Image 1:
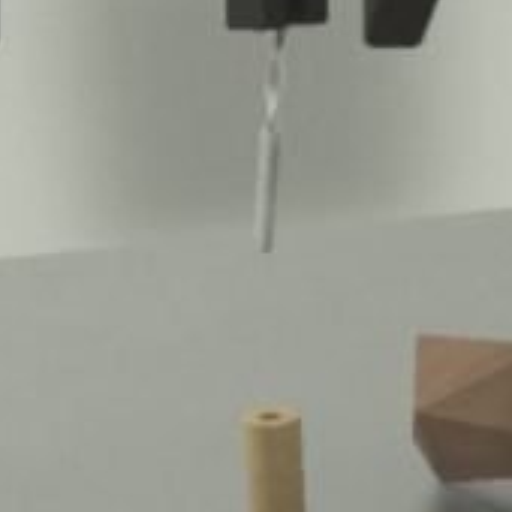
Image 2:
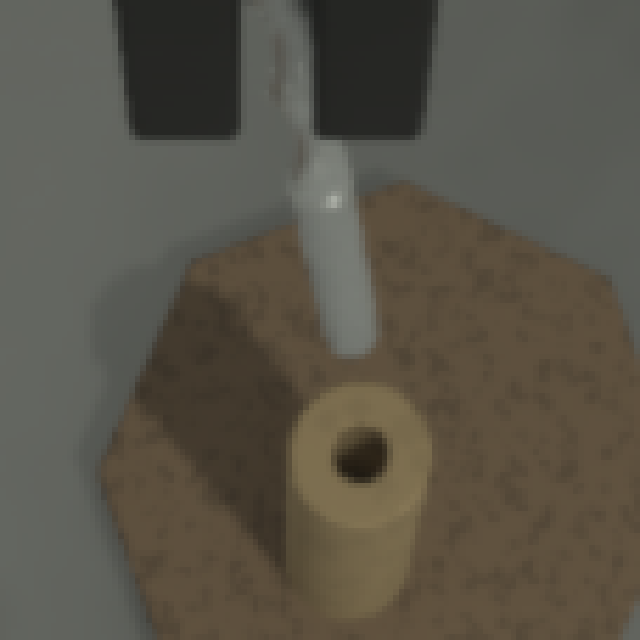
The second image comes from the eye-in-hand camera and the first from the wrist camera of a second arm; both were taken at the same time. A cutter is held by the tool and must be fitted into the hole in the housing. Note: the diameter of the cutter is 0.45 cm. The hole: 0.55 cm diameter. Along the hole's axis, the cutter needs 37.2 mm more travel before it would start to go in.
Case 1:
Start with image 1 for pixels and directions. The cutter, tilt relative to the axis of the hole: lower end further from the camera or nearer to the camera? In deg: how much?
2° nearer
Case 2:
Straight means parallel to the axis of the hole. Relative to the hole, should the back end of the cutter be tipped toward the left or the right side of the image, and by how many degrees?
Toward the left side, 8 degrees
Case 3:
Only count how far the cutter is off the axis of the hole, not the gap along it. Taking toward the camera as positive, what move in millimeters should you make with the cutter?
2.9 mm
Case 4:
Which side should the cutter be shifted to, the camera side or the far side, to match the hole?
The camera side, 2.9 mm.
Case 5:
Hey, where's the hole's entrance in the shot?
(271, 415)
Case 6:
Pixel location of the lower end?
(263, 251)
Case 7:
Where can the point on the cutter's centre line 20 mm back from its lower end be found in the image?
(270, 155)
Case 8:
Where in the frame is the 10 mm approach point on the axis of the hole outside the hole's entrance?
(269, 374)
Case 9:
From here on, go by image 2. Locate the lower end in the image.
(351, 331)
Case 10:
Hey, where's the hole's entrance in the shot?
(360, 453)
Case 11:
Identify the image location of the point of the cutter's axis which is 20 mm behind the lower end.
(326, 213)
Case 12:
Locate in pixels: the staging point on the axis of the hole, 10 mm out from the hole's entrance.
(364, 418)
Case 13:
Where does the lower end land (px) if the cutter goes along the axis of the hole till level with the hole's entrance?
(338, 475)
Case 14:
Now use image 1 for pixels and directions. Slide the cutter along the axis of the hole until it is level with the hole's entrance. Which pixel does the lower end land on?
(272, 412)
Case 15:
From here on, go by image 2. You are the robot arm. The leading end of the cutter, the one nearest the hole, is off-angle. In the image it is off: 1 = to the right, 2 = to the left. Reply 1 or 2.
1
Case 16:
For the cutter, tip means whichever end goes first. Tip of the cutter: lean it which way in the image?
Left
